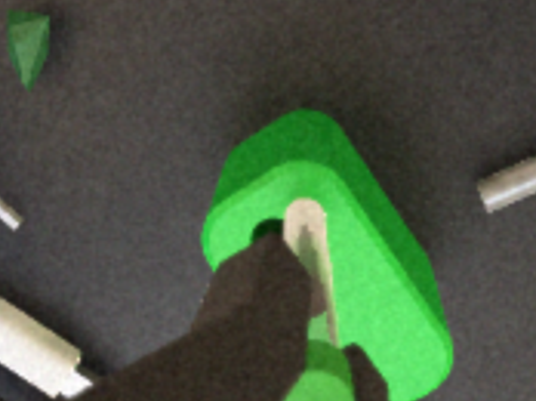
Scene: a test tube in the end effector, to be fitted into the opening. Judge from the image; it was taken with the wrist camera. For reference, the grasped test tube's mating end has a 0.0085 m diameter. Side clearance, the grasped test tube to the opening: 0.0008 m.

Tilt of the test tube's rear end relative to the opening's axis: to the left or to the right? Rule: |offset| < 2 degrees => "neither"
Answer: neither
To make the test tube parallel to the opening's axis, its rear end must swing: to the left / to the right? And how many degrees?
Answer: Left, 1 degree
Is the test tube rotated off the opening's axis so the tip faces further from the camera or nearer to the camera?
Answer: Further
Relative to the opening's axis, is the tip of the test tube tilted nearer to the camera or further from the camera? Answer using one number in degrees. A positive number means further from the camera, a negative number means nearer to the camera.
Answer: 5
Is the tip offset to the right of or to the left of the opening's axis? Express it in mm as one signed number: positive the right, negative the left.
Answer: 6.2
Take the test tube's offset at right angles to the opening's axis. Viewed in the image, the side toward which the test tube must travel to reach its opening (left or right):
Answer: Left
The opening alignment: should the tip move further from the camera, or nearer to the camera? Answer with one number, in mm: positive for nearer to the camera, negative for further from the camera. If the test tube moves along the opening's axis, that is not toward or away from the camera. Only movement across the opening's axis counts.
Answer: -7.1
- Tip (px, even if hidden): [304, 217]
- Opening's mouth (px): [273, 239]
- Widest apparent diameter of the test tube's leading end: 36 px
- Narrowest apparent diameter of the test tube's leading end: 35 px
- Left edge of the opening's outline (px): [250, 237]
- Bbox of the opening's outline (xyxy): [250, 217, 296, 261]
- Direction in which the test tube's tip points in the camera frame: [-0.06, -0.28, 0.96]
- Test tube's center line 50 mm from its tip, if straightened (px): [299, 316]
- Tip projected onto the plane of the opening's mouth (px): [304, 211]
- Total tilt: 5 degrees
